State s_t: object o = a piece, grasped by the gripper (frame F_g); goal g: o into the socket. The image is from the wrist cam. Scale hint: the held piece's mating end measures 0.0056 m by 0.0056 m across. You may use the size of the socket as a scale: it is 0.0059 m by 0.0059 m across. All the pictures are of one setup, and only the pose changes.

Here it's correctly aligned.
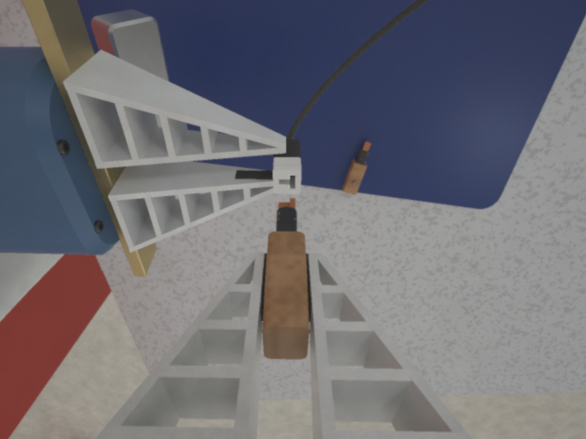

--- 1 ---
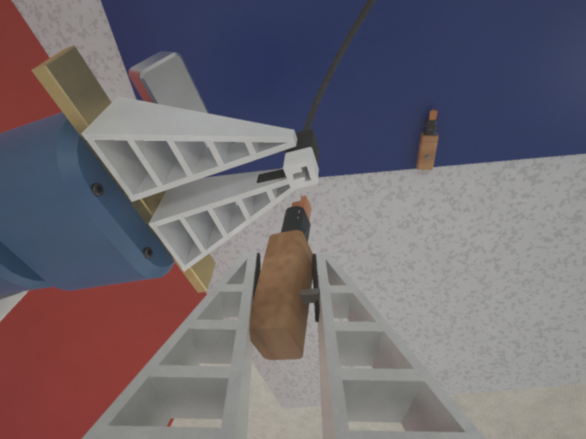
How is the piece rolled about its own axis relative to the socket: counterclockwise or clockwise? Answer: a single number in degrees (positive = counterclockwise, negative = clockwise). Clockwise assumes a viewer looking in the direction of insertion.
2.5
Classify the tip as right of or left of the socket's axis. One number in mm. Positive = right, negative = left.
1.0
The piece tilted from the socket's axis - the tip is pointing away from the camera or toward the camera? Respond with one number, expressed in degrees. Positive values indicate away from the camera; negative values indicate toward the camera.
-1.5
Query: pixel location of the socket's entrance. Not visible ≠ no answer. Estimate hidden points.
(300, 175)
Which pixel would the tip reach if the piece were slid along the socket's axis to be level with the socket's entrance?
(302, 183)
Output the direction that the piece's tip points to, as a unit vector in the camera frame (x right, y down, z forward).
[0.16, -0.70, 0.69]
